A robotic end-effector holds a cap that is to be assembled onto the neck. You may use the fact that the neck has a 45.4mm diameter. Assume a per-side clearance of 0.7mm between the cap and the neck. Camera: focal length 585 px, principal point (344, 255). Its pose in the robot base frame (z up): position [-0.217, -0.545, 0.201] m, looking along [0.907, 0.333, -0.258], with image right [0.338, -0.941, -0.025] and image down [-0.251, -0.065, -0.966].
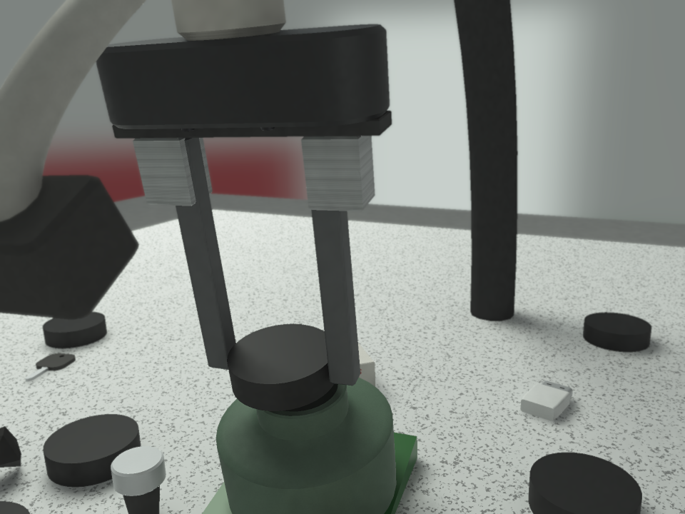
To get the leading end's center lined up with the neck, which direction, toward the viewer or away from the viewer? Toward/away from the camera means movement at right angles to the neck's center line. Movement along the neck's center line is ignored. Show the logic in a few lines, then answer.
Leading end at (284, 377), neck at (300, 386)
Gap along the axis ≈ 4.3 mm
Pushed straight on, it lands at (285, 384)
Its miss has a component of 4.3 px away from the viewer
Scale that way ≈ 1.21 px/mm
Offset = 4.3 / 1.21 = 3.6 mm
So: Toward
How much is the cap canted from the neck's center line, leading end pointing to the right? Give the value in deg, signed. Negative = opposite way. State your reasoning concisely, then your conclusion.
Leading end at (284, 377)
10 mm back along its center line: (282, 360)
If it were straight, that would be at (282, 360)
The difference has a component of 0.0 px to the left
At about 2.09 px/mm, that's 0.0 / 2.09 = 0.0 mm
Its tail end leans asin(0.0 / 10) = 0° that way
So: 0
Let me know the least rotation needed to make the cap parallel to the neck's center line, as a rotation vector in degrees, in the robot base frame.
[0, 0, 0]
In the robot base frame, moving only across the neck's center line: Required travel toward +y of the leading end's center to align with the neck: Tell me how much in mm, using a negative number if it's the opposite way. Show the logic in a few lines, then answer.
Move to the right ≈ 6.8 mm, along [0.47, -0.88, 0.08]
Move away from the viewer ≈ -3.6 mm, along [0.87, 0.48, 0.14]
y: 6.8 × -0.88 + -3.6 × 0.48 = -7.7 mm
So: -7.7
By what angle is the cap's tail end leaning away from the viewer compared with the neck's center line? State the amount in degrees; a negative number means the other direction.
0
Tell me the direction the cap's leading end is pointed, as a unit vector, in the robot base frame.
[0.16, 0.00, -0.99]
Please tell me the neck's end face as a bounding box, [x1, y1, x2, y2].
[255, 361, 344, 415]
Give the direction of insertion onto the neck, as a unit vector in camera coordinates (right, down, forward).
[0.08, 0.91, 0.40]
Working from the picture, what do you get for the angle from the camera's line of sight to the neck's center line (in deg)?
54°
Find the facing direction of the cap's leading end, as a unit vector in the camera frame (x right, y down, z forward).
[0.08, 0.91, 0.40]
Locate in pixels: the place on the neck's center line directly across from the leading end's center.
(299, 379)
